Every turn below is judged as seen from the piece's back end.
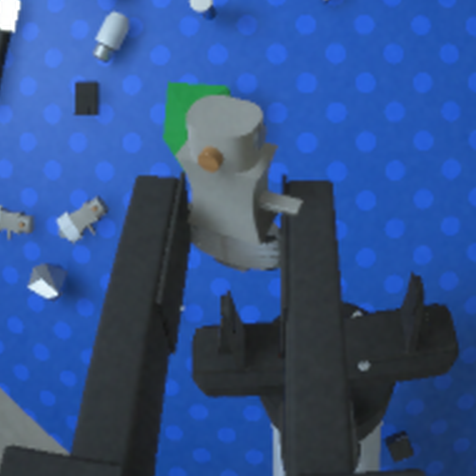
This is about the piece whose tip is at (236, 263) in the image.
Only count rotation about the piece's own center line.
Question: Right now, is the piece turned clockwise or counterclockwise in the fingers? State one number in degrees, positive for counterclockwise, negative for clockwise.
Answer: -21
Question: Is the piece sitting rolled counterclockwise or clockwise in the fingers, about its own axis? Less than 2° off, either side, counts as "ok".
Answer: Clockwise
